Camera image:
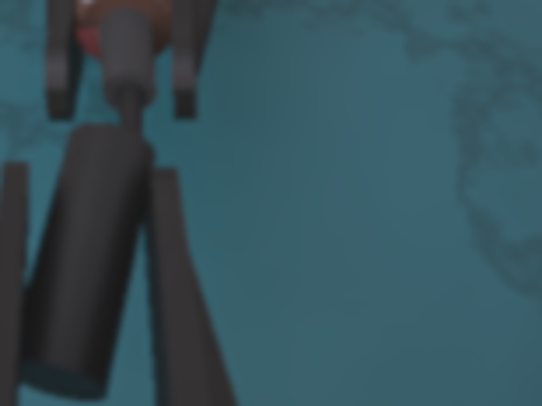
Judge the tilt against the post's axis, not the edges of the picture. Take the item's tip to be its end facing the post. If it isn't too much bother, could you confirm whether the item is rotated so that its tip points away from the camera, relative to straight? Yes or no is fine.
No
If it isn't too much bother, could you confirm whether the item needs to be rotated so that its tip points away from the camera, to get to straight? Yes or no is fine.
Yes
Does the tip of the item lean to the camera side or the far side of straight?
It leans to the camera side, by 17.7°.
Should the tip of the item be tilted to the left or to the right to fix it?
The tip should be tilted to the left.
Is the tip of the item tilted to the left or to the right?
The tip is tilted to the right.
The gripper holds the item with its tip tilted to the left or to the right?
The tip is tilted to the right.
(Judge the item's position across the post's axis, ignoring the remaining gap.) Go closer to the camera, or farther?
Farther.
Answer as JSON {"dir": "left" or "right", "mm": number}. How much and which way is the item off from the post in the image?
{"dir": "left", "mm": 3}
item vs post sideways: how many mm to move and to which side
3 mm, right
